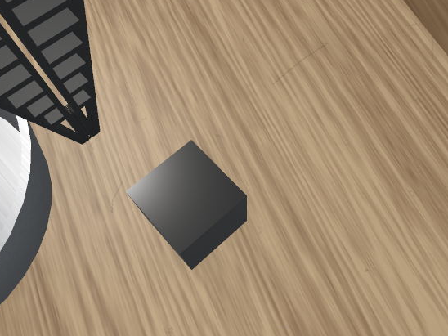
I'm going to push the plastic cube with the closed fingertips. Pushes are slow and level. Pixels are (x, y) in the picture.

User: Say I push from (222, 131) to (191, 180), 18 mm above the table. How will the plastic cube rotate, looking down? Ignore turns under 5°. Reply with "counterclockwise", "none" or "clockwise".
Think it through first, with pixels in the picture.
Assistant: In the picture, it goes mostly down.
The center of mass is at (191, 207).
The push's line passes left of the center of mass.
Pushing down, left of the center of mass, turns it counterclockwise.
Answer: counterclockwise
